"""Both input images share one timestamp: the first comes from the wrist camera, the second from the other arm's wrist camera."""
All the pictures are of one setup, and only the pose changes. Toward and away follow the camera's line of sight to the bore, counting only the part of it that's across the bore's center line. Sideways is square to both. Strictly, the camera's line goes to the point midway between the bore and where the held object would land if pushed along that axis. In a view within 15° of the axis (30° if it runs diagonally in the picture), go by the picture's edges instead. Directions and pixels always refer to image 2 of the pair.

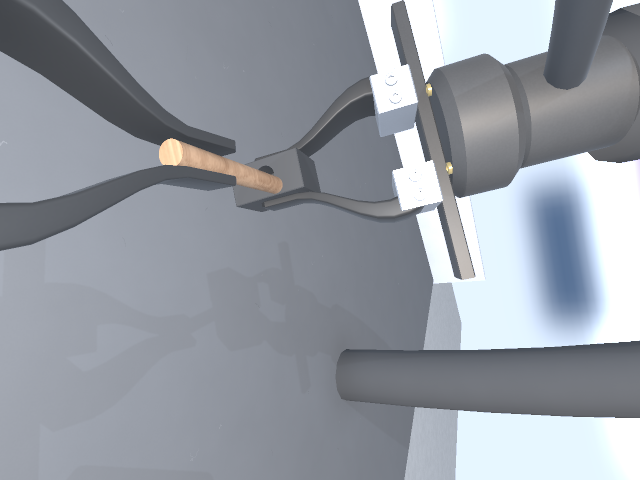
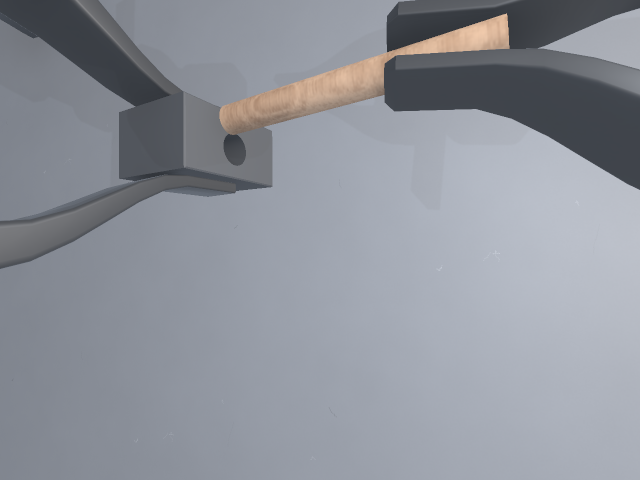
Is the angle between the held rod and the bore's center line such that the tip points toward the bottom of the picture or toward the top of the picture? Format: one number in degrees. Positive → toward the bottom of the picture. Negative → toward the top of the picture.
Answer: +2.0
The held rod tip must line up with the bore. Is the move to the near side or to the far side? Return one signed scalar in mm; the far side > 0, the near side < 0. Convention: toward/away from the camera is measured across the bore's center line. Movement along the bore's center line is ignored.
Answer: +1.8
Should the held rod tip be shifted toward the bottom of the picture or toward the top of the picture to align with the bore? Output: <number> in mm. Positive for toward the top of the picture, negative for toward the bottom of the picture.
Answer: -7.7
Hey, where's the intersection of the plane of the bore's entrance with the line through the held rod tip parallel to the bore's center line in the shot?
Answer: (222, 121)
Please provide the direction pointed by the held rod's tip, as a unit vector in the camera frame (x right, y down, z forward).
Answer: [-0.88, 0.06, 0.48]

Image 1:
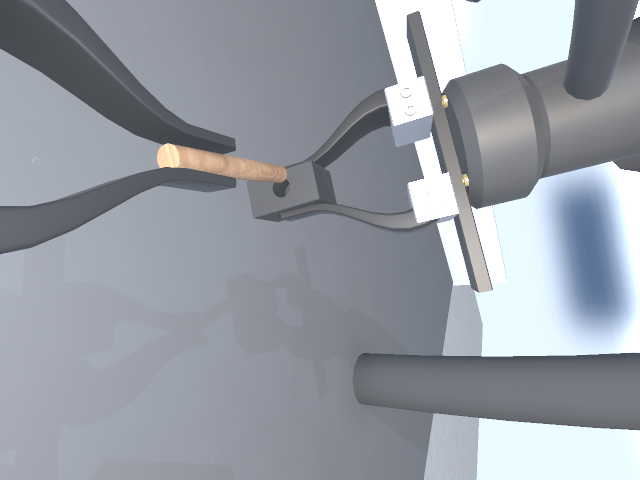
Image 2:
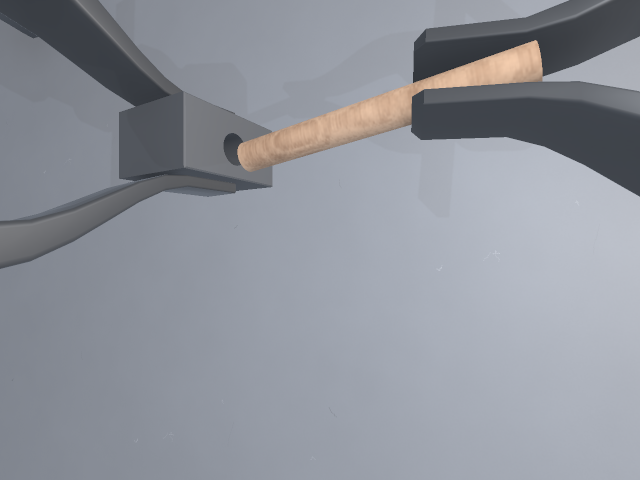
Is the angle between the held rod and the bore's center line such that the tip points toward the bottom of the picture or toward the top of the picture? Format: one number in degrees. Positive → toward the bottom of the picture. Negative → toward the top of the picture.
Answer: +6.5
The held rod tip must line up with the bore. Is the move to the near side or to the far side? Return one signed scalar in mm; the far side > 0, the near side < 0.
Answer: +4.6
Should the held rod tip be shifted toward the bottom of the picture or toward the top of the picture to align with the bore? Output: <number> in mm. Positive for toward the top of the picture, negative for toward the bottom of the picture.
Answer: +2.5
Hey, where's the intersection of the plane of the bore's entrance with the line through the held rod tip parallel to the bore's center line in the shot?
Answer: (226, 160)
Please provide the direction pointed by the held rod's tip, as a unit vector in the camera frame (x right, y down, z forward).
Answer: [-0.88, 0.15, 0.46]

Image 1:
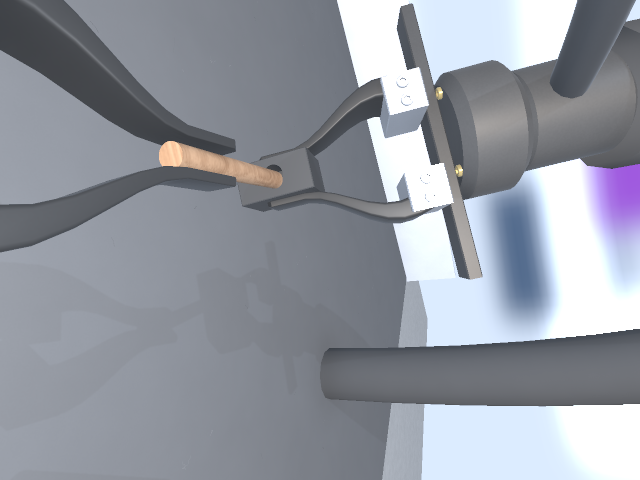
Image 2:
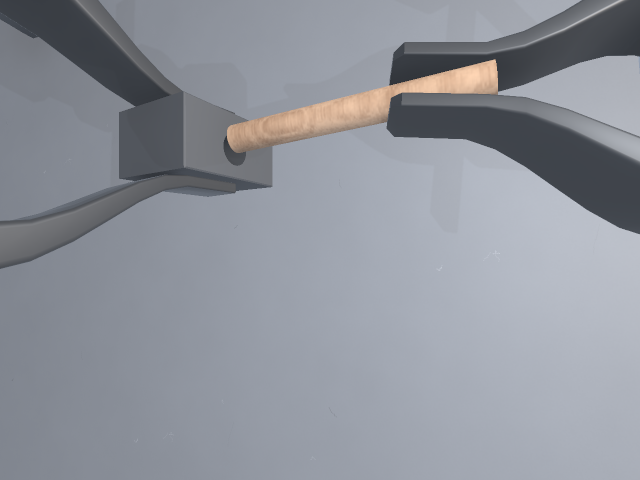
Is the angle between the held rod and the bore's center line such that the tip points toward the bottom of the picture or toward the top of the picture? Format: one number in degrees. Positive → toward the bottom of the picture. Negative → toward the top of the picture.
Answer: +1.1
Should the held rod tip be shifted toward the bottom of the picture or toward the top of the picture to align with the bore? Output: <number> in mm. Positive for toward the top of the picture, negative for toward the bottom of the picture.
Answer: -2.7
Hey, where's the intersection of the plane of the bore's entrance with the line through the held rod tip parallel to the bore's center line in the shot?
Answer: (233, 139)
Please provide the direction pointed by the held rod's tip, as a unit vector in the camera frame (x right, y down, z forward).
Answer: [-0.92, 0.08, 0.39]

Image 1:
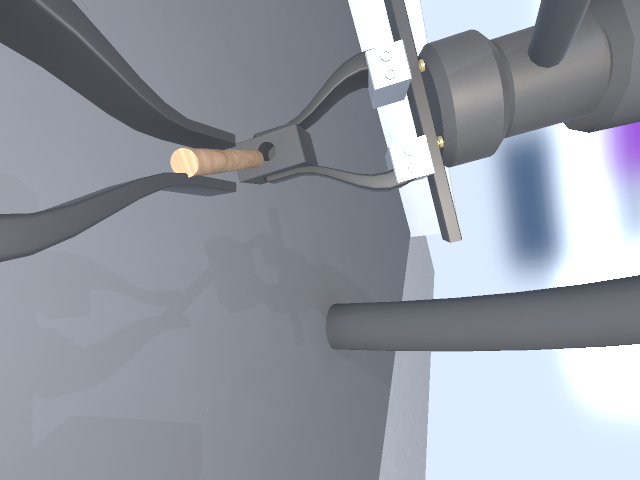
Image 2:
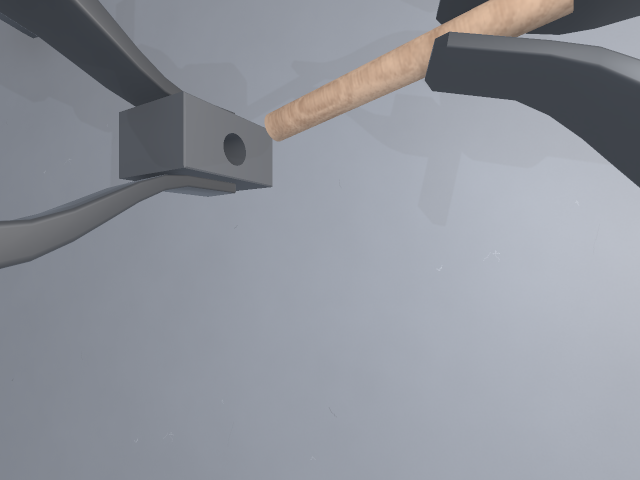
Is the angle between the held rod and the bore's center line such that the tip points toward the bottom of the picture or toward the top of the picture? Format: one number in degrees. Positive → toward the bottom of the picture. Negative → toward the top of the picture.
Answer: +10.4
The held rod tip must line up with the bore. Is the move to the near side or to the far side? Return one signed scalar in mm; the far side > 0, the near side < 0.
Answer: -3.4
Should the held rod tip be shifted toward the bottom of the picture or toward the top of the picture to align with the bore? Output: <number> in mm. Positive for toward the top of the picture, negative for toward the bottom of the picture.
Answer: -3.6
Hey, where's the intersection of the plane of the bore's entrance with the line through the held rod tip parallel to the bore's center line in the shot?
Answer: (239, 135)
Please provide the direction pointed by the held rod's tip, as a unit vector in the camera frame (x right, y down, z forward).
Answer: [-0.81, 0.18, 0.55]
